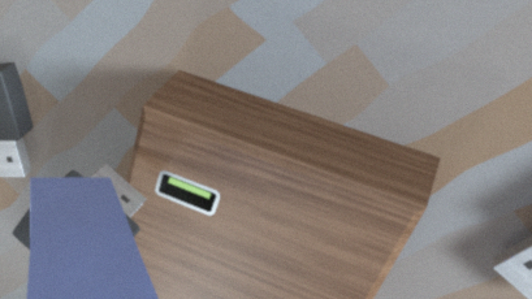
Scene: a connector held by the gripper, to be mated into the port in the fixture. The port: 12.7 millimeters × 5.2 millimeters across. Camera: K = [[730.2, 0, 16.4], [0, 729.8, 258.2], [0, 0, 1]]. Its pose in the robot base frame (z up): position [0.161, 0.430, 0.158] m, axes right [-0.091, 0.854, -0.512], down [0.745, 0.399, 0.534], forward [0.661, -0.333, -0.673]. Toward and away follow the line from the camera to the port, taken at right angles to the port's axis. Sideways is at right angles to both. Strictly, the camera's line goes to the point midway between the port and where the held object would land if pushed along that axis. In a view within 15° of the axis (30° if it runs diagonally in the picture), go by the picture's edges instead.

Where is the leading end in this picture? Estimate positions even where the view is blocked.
(120, 187)
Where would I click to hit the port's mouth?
(187, 192)
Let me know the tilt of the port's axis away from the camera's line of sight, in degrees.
35
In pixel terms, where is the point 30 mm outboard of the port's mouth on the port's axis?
(131, 266)
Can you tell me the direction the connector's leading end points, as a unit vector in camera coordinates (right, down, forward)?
[0.51, -0.46, 0.73]
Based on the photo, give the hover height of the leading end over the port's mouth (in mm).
7.0
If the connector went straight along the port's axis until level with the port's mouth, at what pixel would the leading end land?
(133, 172)
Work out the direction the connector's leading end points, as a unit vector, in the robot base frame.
[0.09, 0.00, -1.00]
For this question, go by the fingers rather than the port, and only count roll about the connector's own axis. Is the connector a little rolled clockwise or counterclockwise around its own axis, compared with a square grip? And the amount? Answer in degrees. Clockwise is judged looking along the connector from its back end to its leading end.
28 degrees clockwise
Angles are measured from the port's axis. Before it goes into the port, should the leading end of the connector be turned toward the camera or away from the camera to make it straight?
toward
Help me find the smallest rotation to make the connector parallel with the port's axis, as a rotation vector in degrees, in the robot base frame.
[0, 5, 0]
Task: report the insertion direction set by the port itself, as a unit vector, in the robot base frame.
[0.00, 0.00, -1.00]
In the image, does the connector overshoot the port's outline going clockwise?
Yes.
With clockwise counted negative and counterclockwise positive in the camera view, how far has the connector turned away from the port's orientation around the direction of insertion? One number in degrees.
-22°
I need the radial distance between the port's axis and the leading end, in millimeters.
12.9
